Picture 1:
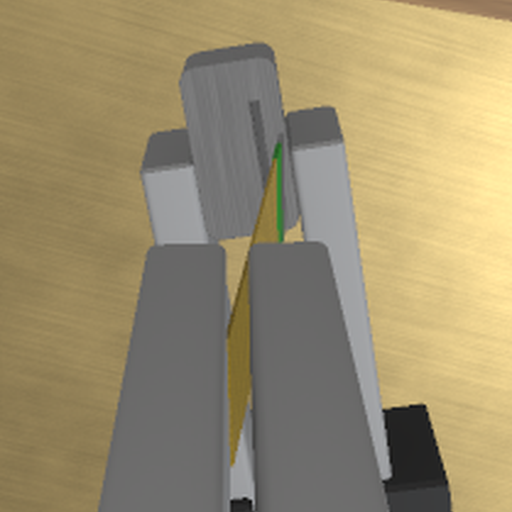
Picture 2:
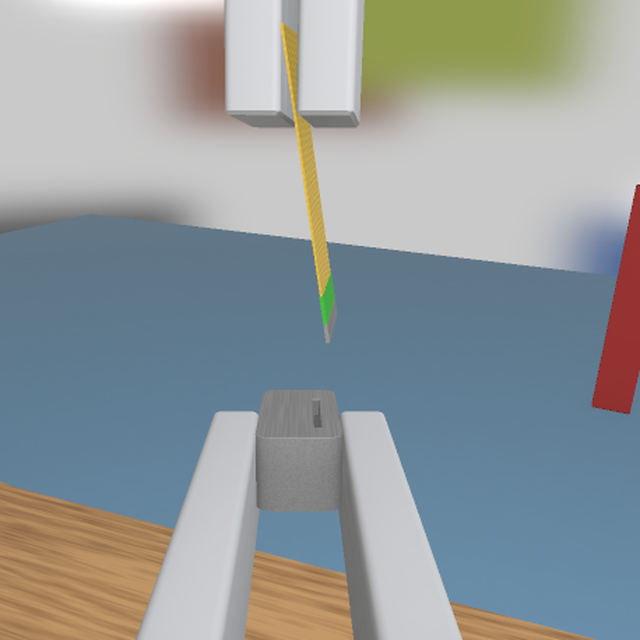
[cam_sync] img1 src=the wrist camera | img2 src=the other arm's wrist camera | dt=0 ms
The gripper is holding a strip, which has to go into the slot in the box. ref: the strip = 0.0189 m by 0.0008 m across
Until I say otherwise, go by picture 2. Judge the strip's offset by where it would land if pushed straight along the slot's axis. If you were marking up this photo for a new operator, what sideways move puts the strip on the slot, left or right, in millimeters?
Left, 3.2 mm
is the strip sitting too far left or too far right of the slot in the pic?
too far right
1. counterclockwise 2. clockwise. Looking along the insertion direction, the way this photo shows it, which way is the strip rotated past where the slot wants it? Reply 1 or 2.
2
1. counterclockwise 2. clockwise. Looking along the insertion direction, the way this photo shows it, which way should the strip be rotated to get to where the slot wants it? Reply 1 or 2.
1
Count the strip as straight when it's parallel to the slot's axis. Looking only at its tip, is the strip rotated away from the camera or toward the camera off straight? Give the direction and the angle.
Away from the camera, 8°
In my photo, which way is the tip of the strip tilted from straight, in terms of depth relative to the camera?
Away from the camera
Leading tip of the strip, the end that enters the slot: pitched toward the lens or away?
Away
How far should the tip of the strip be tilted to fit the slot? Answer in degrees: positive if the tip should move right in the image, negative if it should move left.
-8°
